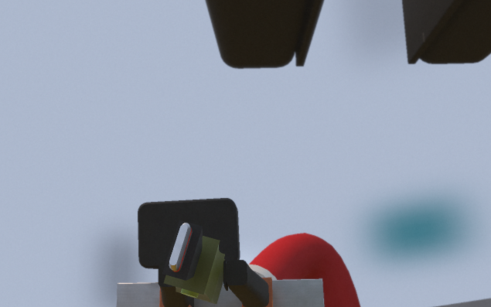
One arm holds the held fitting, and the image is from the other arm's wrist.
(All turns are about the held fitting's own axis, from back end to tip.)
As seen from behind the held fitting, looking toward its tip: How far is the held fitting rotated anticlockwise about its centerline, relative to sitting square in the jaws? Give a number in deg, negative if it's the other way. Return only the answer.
17
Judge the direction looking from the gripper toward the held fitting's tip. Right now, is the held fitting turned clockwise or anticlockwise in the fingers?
anticlockwise
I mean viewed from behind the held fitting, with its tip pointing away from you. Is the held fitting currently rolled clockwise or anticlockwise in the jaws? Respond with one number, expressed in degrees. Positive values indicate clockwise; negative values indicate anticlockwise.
-17
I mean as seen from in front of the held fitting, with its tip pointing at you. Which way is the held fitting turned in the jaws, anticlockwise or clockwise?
clockwise
